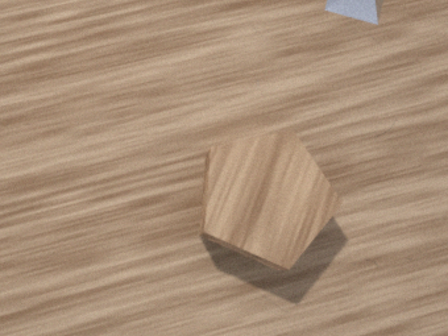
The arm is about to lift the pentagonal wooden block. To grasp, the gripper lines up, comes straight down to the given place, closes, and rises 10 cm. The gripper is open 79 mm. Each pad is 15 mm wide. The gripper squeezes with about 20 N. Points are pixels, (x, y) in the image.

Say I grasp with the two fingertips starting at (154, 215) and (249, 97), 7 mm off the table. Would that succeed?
No.
